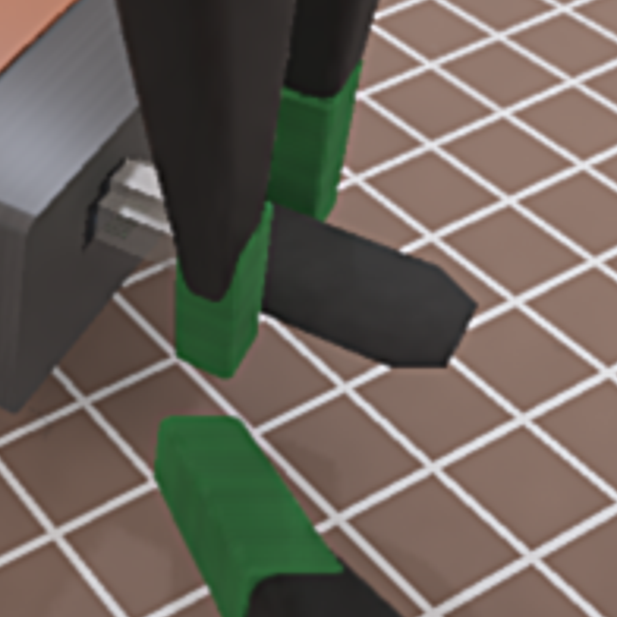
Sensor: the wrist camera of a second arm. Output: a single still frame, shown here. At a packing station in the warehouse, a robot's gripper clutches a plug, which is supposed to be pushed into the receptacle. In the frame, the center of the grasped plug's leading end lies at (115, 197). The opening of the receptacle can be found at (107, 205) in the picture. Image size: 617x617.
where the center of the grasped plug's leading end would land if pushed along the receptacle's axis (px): (108, 194)
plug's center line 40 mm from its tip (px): (387, 306)
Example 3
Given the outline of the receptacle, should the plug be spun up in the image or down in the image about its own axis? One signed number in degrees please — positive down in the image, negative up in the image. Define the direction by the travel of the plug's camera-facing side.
-2.4
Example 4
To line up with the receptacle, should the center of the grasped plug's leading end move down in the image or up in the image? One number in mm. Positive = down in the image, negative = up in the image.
+1.4
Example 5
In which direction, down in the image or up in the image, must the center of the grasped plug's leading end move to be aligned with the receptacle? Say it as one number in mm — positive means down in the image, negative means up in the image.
+1.4
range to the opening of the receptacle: 19.8 cm
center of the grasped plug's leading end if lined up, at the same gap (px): (114, 207)
